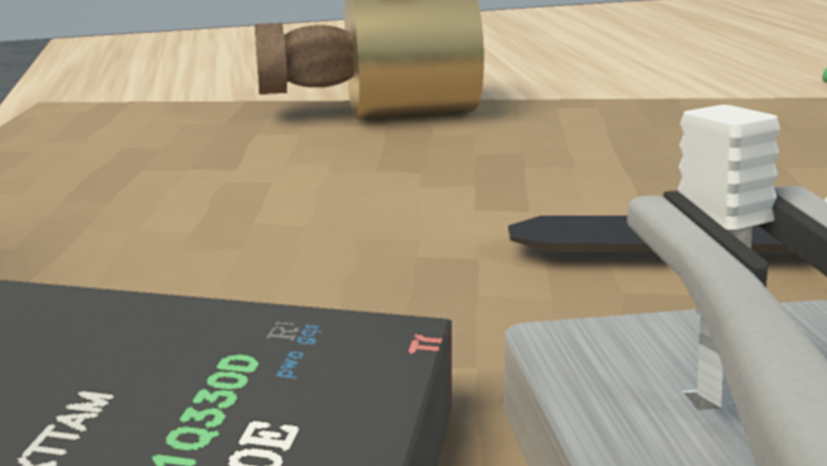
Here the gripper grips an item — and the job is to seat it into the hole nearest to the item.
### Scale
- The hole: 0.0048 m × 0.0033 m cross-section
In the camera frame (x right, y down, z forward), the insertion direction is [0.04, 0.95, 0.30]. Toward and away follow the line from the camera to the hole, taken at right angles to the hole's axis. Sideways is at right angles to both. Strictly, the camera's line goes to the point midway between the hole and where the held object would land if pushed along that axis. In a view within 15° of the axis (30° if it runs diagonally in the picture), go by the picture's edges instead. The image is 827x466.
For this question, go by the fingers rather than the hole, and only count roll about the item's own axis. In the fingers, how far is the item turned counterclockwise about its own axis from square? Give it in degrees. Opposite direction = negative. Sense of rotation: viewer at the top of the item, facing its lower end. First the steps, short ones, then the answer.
Across its lower end, its midline runs from [705, 391] to [729, 405]
Square in the fingers, that would run from [709, 390] to [724, 406]
So it's rolled about 19° counterclockwise
Answer: +19
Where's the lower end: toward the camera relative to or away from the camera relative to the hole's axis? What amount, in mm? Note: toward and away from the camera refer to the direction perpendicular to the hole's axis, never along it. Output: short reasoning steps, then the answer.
Lower end at [717, 398], hole at [701, 399]
Gap along the axis ≈ 3.1 mm
Pushed straight in, it lands at [715, 416]
Its miss has a component of 14.9 px toward the camera
Scale that way ≈ 3.72 px/mm
Offset = 14.9 / 3.72 = 4.0 mm
Answer: 4.0 mm toward
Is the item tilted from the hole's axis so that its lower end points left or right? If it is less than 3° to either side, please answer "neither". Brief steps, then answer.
Lower end at [717, 398]
30 mm back along its center line: [726, 195]
If it were straight, that would be at [735, 199]
The difference has a component of 9.7 px left
At about 8.18 px/mm, that's 9.7 / 8.18 = 1.2 mm
Its top leans asin(1.2 / 30) = 2° that way, so its lower end points right
Answer: neither
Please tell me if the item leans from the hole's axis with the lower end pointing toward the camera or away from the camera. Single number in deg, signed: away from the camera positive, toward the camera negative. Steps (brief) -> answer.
Lower end at [717, 398]
30 mm back along its center line: [726, 195]
If it were straight, that would be at [735, 199]
The difference has a component of 3.8 px away from the camera
At about 2.6 px/mm, that's 3.8 / 2.6 = 1.5 mm
Its top leans asin(1.5 / 30) = 3° that way, so its lower end points toward the camera
Answer: -3
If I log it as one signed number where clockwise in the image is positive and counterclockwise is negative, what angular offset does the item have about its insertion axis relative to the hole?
-19°
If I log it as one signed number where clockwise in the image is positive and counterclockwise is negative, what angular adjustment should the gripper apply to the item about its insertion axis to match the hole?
19°
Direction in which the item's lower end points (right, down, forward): [0.06, 0.97, 0.25]
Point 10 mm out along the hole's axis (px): [707, 338]
